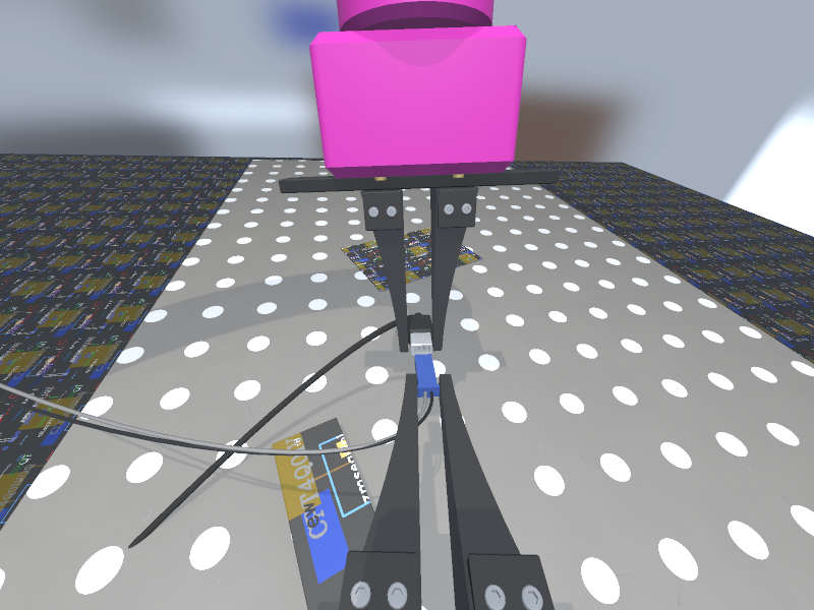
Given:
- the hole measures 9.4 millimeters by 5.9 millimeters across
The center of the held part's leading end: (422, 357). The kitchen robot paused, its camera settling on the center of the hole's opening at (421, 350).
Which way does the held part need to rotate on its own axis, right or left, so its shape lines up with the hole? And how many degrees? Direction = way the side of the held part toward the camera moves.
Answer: Left, 2°

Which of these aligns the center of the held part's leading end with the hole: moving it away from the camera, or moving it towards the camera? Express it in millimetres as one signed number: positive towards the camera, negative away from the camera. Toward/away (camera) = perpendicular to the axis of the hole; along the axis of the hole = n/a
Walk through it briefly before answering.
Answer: Leading end at (422, 357), hole at (421, 350)
Gap along the axis ≈ 9.0 mm
Pushed straight in, it lands at (421, 347)
Its miss has a component of 2.8 px towards the camera
Scale that way ≈ 1.4 px/mm
Offset = 2.8 / 1.4 = 2.0 mm
=> -2.0
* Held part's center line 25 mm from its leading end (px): (428, 392)
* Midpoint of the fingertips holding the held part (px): (427, 380)
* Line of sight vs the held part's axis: 40°
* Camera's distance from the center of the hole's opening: 17.9 cm
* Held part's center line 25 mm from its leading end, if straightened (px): (426, 392)
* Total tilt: 2°
